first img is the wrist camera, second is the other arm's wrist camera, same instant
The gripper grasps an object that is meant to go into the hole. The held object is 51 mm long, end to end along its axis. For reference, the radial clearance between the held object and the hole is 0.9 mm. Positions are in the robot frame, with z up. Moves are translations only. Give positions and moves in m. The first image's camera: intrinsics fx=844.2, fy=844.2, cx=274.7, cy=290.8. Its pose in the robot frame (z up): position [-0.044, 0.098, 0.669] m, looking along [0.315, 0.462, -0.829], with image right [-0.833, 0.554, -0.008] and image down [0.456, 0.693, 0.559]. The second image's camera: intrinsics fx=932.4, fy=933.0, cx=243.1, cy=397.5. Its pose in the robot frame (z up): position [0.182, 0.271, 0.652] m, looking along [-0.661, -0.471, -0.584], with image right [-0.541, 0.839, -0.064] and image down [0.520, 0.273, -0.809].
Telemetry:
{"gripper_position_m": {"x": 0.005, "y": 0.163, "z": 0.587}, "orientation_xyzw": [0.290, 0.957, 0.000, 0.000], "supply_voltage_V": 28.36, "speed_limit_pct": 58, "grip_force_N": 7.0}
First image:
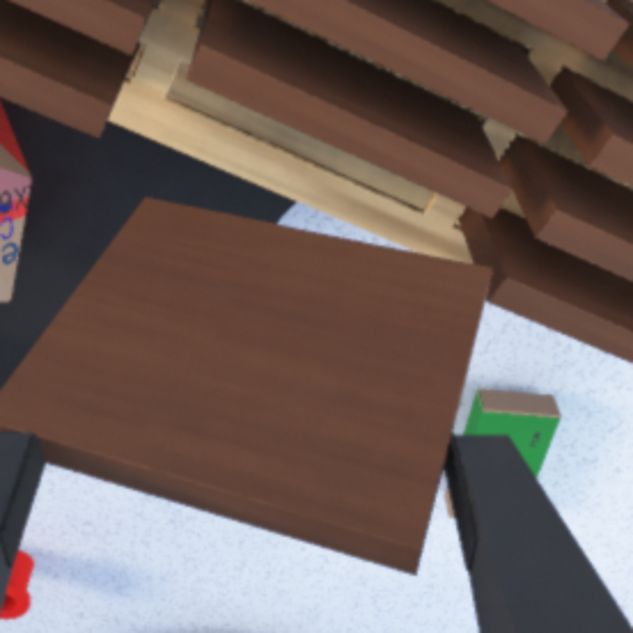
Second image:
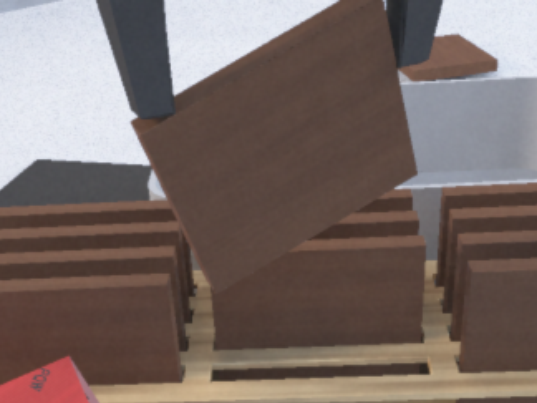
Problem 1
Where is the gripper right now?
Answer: {"x": 0.005, "y": 0.163, "z": 0.587}

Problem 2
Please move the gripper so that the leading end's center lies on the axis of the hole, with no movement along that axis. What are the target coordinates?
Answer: {"x": 0.005, "y": 0.164, "z": 0.587}

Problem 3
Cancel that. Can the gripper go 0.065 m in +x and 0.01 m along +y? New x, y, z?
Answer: {"x": 0.070, "y": 0.173, "z": 0.587}
